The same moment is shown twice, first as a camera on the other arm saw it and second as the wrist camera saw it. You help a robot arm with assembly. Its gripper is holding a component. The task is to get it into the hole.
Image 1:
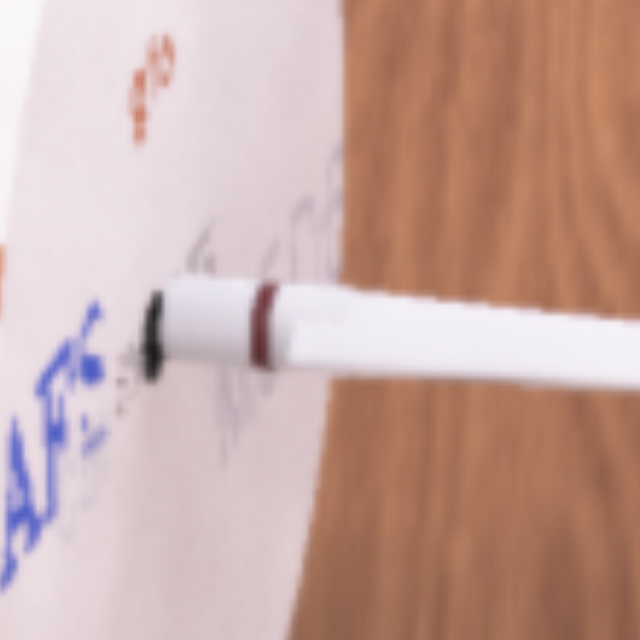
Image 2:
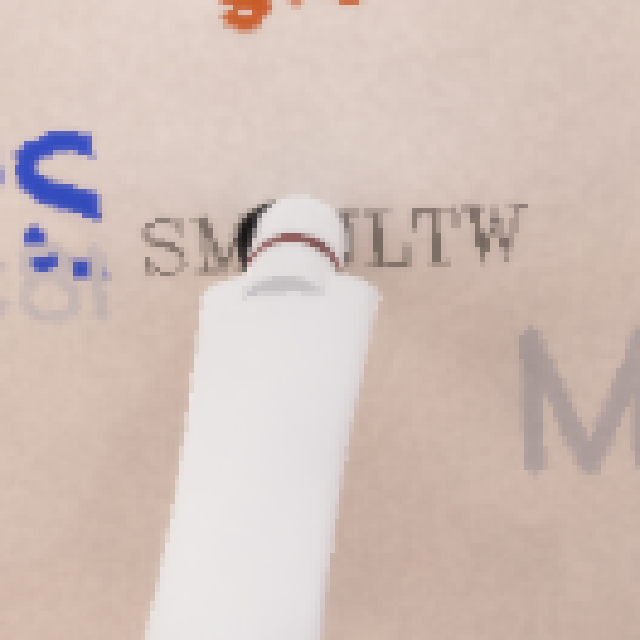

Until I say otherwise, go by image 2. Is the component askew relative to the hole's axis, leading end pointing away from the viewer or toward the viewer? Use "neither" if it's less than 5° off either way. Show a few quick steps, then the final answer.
Leading end at (300, 237)
30 mm back along its center line: (261, 471)
If it were straight, that would be at (261, 471)
The difference has a component of 0.0 px away from the viewer
At about 17.03 px/mm, that's 0.0 / 17.03 = 0.0 mm
Its tail end leans asin(0.0 / 30) = 0° that way
=> neither
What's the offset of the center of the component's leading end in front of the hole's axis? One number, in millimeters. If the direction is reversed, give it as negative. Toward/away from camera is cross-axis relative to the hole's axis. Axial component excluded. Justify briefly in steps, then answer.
Image 2: leading end at (300, 237), hole at (285, 246)
Image 1: leading end at (172, 318), hole at (155, 337)
Let g be the gap along the axis, d the offset away from image 2's camera, and s the offset to the right in image 2
s ≈ 0.9 mm
In image 2 it looks -0.7 mm out along the axis: 0.41 g + 0.91 d - 0.01 s = -0.7
In image 1 it looks 1.0 mm out along the axis: 0.96 g + 0.06 d + 0.26 s = 1.0
Solving: g = 0.9 mm, d = -1.2 mm
=> 1.2
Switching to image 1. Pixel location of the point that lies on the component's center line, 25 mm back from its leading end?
(539, 349)
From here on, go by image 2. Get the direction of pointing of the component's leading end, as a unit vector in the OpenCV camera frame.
[0.03, -0.41, 0.91]
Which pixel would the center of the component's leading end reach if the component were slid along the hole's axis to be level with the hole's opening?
(301, 231)
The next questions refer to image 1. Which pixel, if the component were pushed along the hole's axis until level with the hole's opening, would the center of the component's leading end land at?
(159, 317)
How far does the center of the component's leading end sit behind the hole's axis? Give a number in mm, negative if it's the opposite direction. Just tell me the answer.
0.6
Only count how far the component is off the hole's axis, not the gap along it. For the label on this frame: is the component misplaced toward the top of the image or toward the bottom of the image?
Top
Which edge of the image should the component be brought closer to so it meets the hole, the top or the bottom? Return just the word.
bottom
